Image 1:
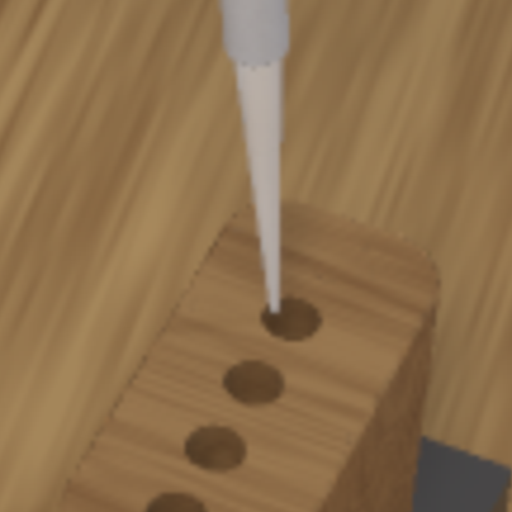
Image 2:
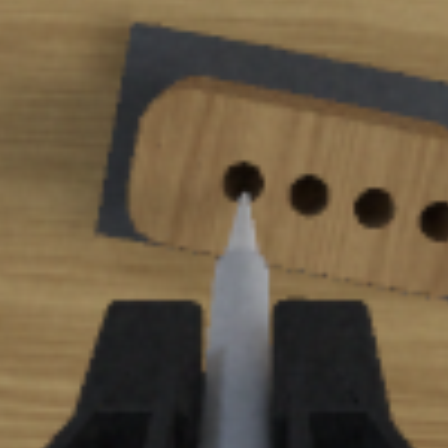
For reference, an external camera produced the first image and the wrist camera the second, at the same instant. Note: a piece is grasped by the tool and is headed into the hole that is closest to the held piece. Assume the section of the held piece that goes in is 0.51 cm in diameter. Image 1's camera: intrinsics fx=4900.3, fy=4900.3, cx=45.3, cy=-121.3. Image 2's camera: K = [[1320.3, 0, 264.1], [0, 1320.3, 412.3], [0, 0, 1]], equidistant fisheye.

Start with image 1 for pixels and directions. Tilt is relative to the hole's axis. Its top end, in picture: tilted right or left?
left

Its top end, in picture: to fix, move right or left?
right
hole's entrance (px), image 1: (291, 319)
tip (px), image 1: (274, 308)
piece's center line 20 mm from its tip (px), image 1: (265, 176)
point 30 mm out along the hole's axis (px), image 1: (311, 122)
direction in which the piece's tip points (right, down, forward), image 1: [0.08, 0.76, 0.64]
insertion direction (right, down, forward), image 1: [-0.04, 0.75, 0.66]
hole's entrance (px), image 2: (243, 182)
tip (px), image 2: (244, 196)
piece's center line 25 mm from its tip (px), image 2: (242, 242)
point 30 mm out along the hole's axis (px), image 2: (239, 211)
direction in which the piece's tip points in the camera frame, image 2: [0.00, -0.41, 0.91]
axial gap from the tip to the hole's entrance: 1.3 mm
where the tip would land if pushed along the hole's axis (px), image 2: (244, 195)
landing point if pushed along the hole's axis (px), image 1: (273, 317)

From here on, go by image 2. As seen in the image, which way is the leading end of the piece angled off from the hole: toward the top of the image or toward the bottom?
top

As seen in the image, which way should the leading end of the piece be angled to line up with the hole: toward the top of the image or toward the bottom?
bottom

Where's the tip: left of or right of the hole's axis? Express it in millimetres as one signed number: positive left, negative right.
-0.2

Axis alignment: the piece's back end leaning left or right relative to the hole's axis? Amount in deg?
0°
